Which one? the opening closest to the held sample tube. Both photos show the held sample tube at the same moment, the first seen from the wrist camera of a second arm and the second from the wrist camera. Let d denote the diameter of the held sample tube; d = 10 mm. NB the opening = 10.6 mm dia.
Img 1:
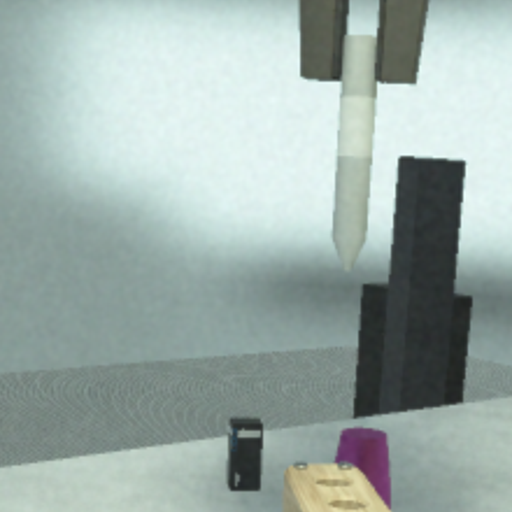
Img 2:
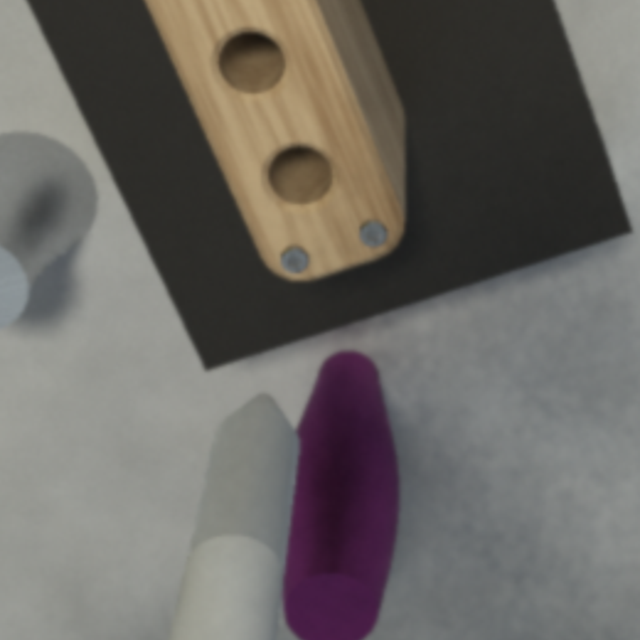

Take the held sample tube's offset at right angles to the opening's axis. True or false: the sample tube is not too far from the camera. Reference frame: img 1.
False
